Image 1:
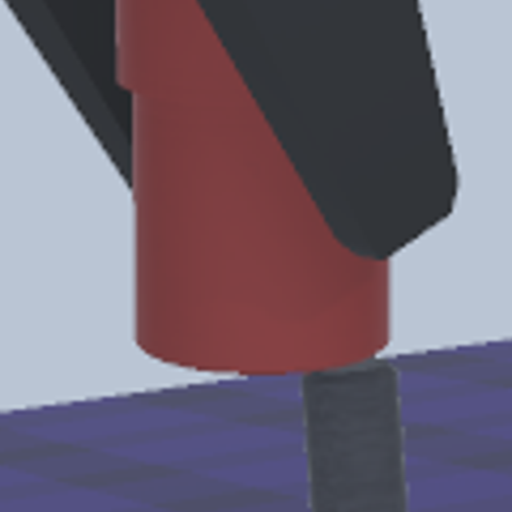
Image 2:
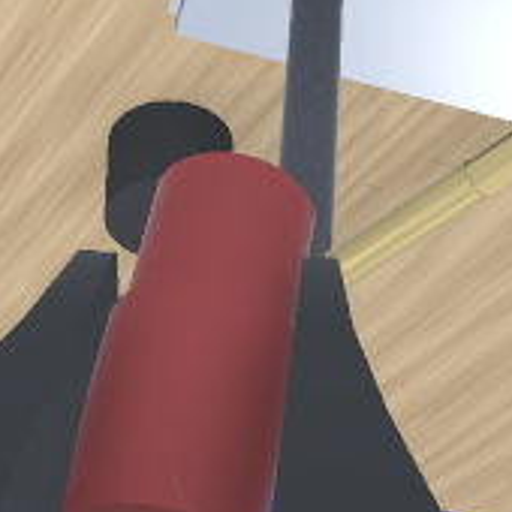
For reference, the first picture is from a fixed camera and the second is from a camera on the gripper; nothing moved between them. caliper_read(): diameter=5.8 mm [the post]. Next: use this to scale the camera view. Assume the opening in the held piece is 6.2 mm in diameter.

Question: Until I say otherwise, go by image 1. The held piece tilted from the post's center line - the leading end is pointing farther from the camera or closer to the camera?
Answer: Farther

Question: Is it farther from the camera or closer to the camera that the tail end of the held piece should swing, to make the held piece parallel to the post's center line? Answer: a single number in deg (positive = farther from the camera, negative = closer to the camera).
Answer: 5

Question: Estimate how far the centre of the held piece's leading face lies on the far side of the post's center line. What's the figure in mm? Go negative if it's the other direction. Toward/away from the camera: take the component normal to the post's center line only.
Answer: -10

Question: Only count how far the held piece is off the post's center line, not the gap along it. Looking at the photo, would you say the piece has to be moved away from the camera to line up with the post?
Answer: Yes

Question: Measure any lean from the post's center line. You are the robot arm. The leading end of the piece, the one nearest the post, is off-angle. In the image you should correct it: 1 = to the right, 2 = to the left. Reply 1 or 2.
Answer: 1

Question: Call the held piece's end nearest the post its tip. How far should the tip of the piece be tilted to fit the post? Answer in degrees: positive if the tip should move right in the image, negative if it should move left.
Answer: +4°

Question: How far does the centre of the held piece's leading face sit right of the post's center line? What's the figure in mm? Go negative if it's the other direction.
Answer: -5
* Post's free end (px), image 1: [348, 364]
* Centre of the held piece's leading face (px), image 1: [262, 342]
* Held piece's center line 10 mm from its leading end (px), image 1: [262, 168]
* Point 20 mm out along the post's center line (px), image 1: [323, 25]
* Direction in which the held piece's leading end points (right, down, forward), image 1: [0.00, 0.96, 0.29]
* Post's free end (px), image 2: [302, 246]
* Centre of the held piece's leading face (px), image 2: [236, 205]
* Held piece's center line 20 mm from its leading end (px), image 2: [192, 387]
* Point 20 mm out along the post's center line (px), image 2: [292, 418]
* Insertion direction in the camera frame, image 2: [0.03, -0.77, 0.63]
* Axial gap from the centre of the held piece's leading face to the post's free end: 4 mm
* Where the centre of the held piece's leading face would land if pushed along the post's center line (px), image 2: [239, 175]
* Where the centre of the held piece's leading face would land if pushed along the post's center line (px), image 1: [267, 405]

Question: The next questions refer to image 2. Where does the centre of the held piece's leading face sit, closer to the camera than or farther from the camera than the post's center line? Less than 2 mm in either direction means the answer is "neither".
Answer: Closer
